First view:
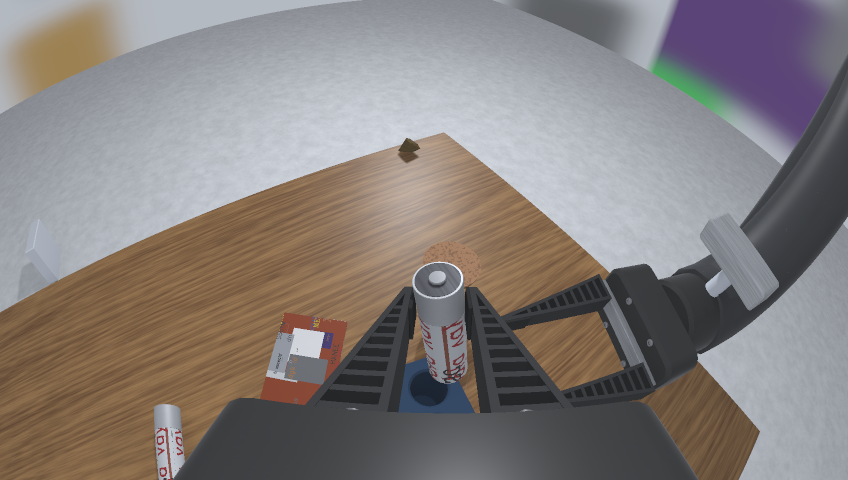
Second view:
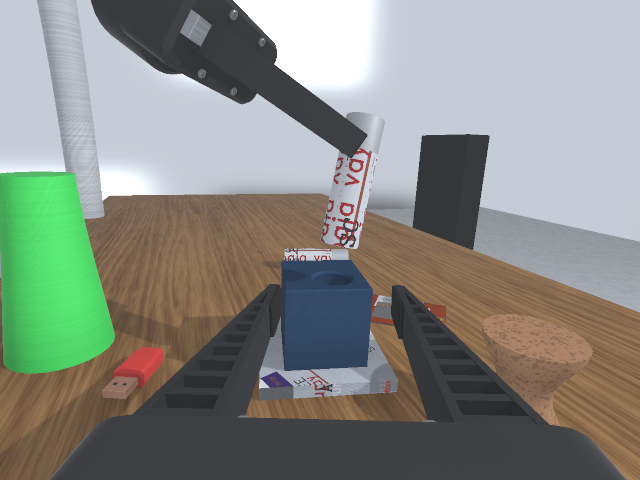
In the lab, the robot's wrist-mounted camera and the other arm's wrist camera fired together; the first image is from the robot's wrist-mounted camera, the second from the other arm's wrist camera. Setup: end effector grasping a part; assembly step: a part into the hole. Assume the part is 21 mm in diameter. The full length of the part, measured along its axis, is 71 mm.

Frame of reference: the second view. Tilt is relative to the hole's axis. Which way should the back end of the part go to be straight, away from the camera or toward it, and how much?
Toward the camera, 10.5 degrees.
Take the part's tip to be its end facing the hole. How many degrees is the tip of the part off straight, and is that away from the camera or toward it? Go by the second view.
10.5°, toward the camera
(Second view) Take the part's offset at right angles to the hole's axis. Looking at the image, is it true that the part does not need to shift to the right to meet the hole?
Yes
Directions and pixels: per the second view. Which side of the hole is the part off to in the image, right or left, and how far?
Right, 2.5 mm
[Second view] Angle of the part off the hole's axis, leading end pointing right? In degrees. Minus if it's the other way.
-9.2
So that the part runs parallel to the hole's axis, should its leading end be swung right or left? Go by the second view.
right
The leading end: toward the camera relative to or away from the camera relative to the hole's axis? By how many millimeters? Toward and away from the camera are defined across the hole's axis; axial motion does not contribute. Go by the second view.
8.5 mm toward
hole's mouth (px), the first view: (429, 387)
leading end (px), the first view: (448, 367)
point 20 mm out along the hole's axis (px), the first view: (433, 375)
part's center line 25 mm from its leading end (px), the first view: (445, 341)
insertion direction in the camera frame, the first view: [-0.10, 0.68, 0.73]
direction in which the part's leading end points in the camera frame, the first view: [0.11, 0.76, 0.64]
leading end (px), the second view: (338, 245)
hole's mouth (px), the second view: (332, 277)
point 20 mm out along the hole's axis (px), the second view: (334, 245)
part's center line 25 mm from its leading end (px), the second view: (348, 200)
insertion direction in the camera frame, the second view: [-0.04, 0.97, 0.25]
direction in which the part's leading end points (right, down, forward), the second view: [-0.20, 0.98, 0.07]
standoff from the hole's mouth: 22.3 mm
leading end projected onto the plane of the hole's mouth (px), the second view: (336, 283)
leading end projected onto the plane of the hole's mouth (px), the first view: (442, 381)
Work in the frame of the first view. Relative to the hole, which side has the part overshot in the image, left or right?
Right
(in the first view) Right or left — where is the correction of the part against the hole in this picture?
Left
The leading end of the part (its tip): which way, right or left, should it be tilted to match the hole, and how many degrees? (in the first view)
Left, 13.7°
